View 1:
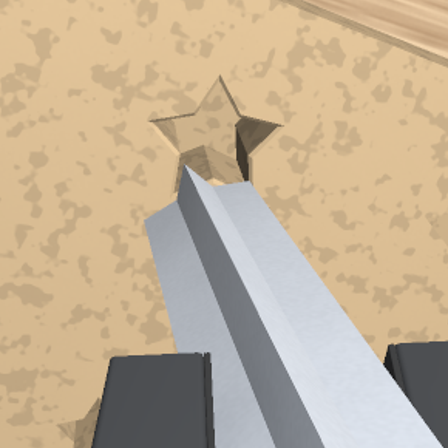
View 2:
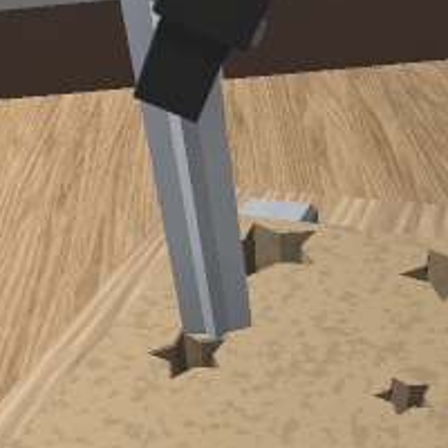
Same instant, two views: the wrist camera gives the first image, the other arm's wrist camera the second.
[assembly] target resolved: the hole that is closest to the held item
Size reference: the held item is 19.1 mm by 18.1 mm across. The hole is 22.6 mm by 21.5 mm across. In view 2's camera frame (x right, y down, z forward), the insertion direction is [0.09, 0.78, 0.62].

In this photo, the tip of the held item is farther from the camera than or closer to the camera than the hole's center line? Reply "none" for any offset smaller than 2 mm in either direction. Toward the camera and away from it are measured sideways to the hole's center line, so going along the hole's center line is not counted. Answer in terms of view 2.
Closer

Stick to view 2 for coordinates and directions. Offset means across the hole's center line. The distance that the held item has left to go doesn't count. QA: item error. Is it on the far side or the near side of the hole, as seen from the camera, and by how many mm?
Near side, 4 mm
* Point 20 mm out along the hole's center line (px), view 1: (226, 180)
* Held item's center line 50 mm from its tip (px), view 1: (260, 338)
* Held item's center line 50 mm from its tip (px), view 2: (190, 148)

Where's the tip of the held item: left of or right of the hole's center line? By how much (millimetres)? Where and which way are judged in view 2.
Right, 9 mm

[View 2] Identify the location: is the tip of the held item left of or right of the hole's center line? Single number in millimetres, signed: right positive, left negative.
+9
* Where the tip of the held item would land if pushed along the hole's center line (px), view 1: (197, 193)
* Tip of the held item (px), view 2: (218, 325)
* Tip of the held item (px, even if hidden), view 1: (202, 215)

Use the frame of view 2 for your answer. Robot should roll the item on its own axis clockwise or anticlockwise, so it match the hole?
clockwise

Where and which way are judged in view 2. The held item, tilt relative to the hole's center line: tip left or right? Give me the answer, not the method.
Right

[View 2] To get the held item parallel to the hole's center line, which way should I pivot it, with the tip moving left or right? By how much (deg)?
Left, 3°
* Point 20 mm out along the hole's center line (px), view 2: (183, 294)
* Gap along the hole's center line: 11 mm
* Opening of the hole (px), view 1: (215, 145)
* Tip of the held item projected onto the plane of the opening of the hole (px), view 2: (221, 358)

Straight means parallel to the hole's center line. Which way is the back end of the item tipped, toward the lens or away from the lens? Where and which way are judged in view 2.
Away from the lens

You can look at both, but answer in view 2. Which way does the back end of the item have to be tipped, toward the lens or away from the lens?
Toward the lens
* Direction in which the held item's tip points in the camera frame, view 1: [-0.23, -0.18, 0.96]
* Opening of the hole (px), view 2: (190, 352)

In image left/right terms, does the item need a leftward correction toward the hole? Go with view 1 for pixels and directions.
No

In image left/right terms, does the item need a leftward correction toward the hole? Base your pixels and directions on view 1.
No
